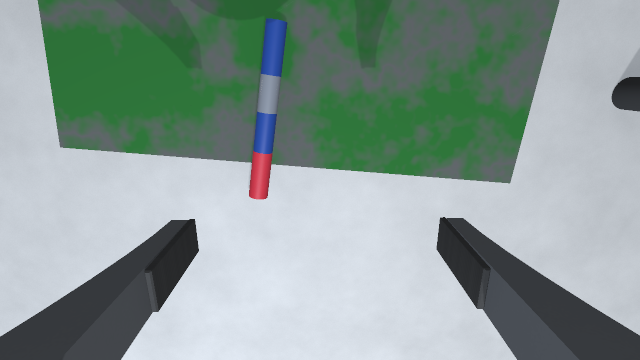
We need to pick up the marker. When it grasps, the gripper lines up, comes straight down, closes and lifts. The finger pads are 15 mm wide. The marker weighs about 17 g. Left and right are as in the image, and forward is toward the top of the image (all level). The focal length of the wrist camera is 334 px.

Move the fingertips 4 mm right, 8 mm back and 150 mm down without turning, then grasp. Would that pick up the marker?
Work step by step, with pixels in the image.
Open fingertips: (263, 162) and (381, 161)
Their height above the table: 5 mm
Way in: a finger hits the marker at (260, 160).
Answer: No
